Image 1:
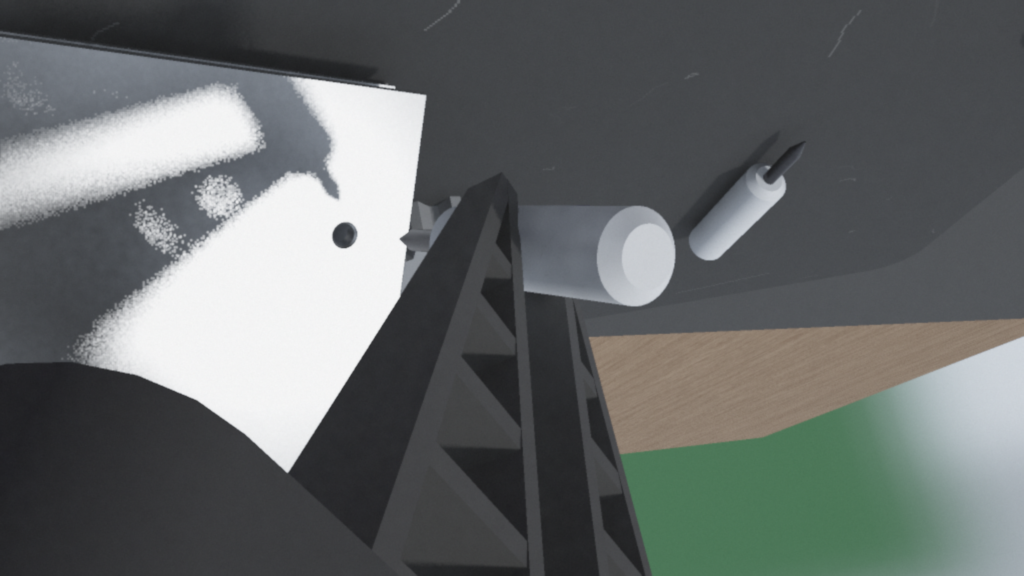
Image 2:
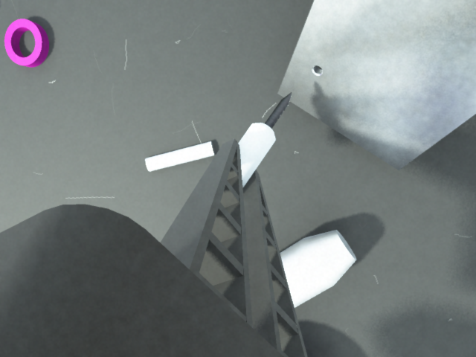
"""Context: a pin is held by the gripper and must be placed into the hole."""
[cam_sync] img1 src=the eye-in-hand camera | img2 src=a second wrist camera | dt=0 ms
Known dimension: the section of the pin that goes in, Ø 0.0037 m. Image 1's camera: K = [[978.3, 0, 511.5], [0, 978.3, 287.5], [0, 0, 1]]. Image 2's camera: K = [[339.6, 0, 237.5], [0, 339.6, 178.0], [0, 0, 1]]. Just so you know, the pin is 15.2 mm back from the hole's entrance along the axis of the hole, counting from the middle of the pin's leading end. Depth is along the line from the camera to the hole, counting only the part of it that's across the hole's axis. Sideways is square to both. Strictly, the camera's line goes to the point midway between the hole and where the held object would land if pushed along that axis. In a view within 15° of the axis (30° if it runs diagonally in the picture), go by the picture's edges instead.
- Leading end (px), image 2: (291, 92)
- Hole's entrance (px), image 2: (317, 70)
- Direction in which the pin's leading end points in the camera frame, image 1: [-0.53, -0.07, 0.84]
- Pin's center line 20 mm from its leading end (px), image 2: (266, 128)
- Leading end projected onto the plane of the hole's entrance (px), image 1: (363, 221)
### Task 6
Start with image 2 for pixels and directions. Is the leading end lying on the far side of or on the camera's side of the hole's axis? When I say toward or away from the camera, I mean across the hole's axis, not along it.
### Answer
Far side
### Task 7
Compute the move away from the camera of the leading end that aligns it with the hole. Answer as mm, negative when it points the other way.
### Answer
-3.3
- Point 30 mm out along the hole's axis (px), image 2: (282, 116)
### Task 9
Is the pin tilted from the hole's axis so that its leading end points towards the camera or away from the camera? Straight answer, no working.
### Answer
Towards
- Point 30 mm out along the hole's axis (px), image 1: (419, 275)
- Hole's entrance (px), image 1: (344, 235)
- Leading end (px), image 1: (400, 238)
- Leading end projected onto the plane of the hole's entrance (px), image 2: (308, 71)
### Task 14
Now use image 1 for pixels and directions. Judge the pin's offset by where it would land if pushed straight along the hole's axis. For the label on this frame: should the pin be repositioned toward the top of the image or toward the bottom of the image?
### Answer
Bottom
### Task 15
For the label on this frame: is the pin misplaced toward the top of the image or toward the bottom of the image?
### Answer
Top
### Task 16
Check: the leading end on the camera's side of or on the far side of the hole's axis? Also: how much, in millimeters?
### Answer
2.1 mm to the far side
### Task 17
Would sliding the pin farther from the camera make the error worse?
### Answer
Yes
